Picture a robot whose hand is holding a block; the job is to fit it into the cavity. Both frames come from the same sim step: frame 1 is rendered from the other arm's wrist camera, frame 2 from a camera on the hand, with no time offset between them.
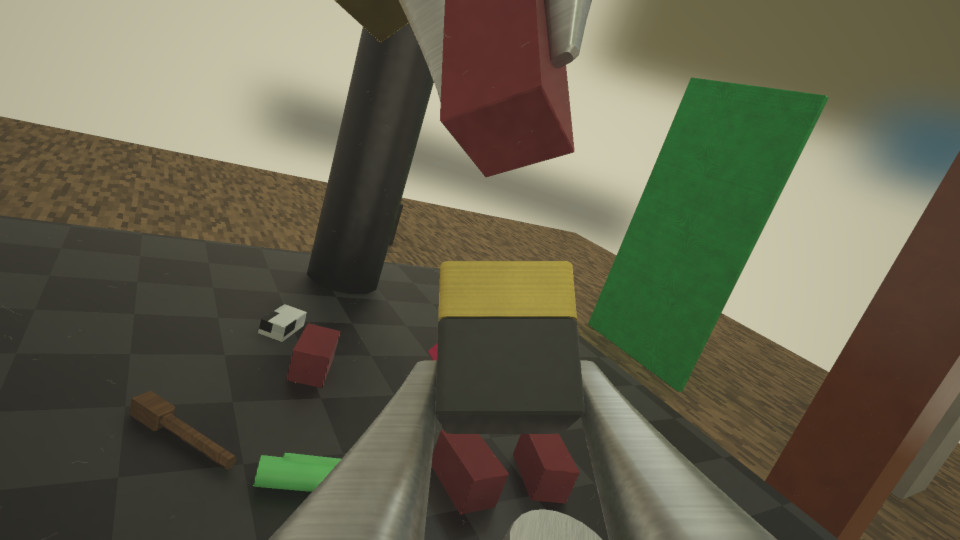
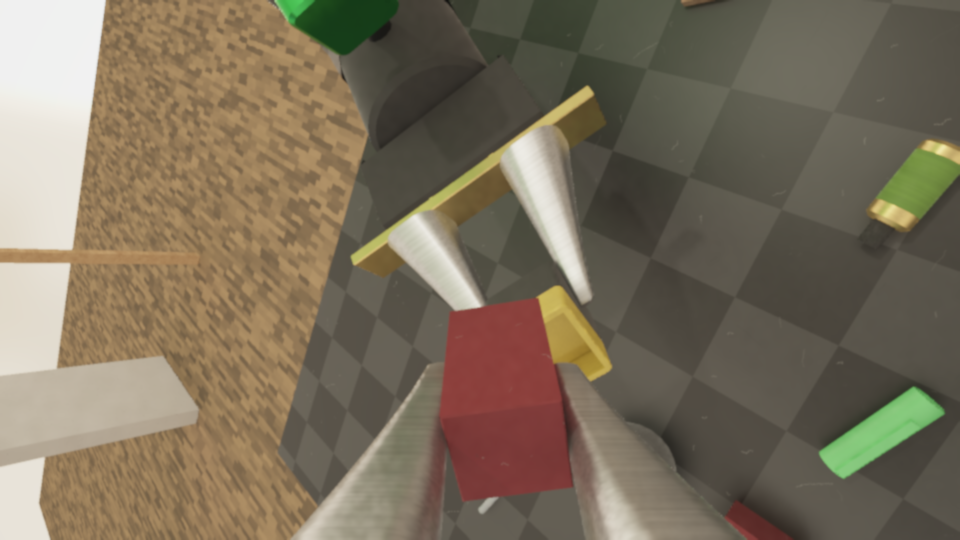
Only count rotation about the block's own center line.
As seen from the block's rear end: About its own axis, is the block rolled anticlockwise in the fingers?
Yes
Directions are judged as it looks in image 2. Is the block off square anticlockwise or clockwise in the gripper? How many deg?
Anticlockwise, 10°
